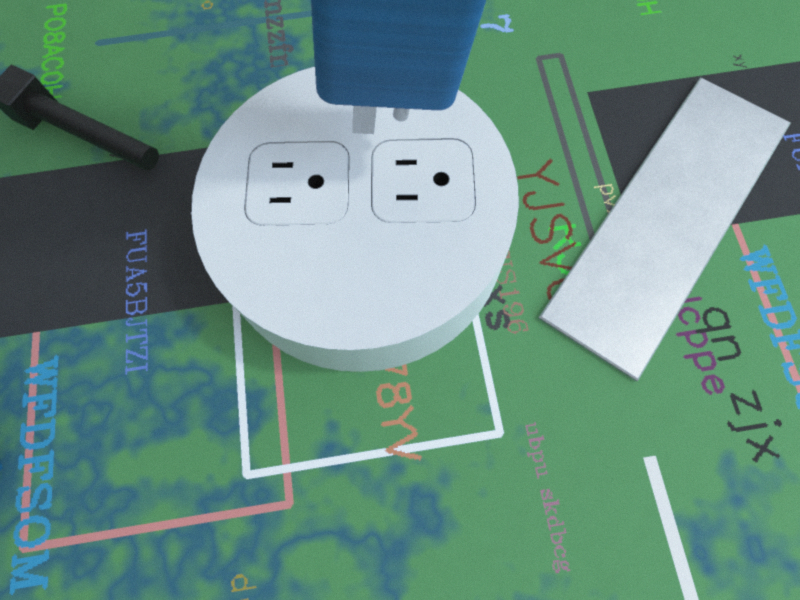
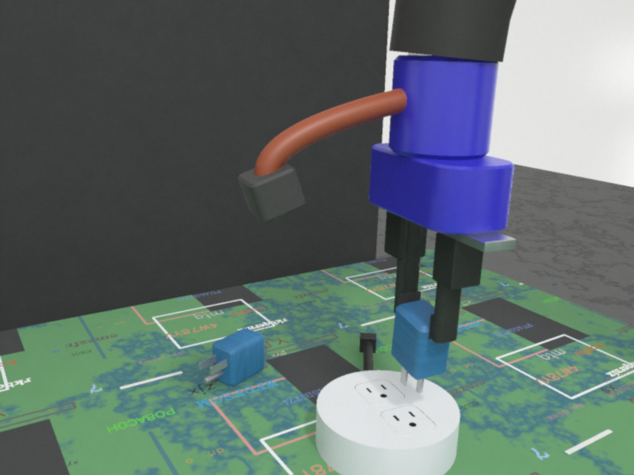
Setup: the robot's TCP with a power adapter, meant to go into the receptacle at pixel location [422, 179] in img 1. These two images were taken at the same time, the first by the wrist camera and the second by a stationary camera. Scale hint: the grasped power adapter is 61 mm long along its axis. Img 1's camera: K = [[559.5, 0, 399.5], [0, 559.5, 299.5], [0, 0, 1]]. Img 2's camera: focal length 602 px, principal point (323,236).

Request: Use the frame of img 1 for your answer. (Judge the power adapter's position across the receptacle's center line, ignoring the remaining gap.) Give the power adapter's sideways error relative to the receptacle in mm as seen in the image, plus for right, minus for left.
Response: -12.2 mm
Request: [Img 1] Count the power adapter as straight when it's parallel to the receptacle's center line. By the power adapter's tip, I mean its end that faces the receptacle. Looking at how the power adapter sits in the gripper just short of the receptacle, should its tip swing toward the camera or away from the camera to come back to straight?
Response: Its tip should swing 2° toward the camera.
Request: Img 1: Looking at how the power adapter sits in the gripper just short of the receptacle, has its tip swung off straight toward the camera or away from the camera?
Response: Its tip has swung 2° away from the camera.
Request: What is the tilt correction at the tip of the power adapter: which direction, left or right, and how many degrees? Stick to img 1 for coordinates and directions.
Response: Right, 7°
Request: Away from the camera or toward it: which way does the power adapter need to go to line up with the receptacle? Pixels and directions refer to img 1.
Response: toward
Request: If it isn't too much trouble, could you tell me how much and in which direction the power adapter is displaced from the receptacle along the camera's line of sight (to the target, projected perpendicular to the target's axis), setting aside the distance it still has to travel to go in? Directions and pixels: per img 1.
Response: 12.1 mm away from the camera
